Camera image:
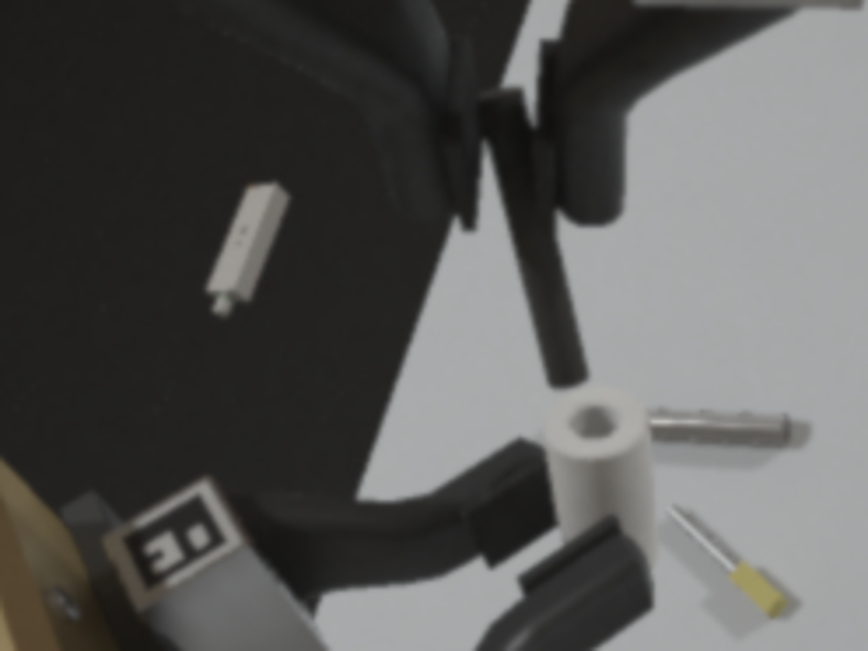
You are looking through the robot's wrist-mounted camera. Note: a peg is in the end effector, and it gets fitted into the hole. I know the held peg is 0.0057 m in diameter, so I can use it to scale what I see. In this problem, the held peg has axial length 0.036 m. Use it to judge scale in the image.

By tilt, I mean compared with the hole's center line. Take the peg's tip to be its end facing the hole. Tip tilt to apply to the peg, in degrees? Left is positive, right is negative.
+5°

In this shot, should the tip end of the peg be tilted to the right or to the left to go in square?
It should be tilted to the left.

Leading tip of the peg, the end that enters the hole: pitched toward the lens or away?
Toward the lens

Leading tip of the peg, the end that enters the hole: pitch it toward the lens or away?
Away

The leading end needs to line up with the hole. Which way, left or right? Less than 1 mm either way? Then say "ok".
Right

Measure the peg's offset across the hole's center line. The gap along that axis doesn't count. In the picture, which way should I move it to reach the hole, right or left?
right

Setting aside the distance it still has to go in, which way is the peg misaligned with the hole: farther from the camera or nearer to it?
Nearer
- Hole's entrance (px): (595, 419)
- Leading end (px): (568, 380)
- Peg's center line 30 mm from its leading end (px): (512, 146)
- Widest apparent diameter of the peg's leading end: 44 px
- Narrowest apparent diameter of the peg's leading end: 18 px
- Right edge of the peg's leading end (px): (590, 375)
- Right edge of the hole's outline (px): (620, 416)
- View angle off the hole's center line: 48°
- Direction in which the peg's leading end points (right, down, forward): [0.19, 0.85, 0.50]
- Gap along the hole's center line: 8.5 mm
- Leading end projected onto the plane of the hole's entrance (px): (575, 428)
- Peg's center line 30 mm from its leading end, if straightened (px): (538, 169)
